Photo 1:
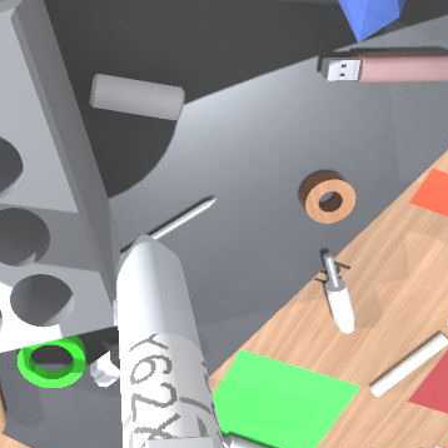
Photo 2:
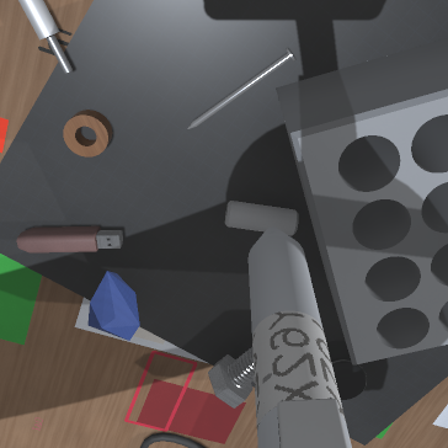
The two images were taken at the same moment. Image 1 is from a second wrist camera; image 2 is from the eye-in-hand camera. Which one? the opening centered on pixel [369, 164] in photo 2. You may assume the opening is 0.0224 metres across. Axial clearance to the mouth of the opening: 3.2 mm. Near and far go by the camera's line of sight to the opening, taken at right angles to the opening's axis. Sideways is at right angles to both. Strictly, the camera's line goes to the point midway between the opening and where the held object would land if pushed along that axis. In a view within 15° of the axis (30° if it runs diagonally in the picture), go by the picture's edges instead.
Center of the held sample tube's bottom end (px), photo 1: (145, 241)
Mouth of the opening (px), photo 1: (42, 301)
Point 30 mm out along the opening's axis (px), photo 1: (32, 364)
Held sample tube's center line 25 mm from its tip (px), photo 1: (151, 288)
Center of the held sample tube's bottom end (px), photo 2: (272, 232)
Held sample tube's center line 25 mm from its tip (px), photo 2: (278, 272)
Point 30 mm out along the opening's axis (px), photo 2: (395, 203)
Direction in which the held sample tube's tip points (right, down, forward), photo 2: [-0.01, -0.39, 0.92]
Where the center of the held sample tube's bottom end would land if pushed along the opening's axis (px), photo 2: (271, 227)
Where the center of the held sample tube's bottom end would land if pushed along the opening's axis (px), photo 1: (144, 235)

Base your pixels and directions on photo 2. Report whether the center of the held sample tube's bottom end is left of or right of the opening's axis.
Left

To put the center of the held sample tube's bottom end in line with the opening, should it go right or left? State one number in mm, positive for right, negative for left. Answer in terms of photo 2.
41.7

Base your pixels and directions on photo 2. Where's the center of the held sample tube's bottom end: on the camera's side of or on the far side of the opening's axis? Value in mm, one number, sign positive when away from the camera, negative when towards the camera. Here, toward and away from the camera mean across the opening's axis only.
12.1

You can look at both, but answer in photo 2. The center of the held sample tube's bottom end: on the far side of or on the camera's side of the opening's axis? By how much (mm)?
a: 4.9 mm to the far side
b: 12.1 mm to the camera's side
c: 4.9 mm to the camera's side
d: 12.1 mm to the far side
d

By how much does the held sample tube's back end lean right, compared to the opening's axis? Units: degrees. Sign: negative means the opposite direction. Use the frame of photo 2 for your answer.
0

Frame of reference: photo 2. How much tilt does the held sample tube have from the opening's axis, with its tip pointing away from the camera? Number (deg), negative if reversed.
0

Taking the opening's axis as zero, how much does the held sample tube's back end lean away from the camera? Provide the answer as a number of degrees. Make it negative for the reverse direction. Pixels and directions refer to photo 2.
0
